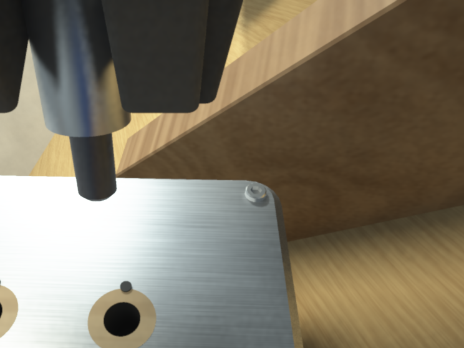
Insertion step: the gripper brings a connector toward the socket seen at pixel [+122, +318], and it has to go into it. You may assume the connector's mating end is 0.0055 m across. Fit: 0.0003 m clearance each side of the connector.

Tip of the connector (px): (98, 194)
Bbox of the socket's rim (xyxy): [103, 302, 140, 336]
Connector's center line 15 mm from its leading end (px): (84, 88)
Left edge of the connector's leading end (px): (84, 196)
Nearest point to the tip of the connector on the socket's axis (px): (104, 257)
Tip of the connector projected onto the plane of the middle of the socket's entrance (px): (115, 263)
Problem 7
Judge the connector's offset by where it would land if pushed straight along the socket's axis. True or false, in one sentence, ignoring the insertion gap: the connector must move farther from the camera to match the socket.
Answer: False, it must not move farther from the camera.
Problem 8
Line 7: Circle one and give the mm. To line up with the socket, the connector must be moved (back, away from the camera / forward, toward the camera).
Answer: Forward, toward the camera, 10.7 mm
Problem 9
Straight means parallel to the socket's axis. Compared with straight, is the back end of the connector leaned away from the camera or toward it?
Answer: Away from the camera
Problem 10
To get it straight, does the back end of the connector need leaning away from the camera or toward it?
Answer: Toward the camera
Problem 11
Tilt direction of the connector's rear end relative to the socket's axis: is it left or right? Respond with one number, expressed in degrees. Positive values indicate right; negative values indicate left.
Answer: 6
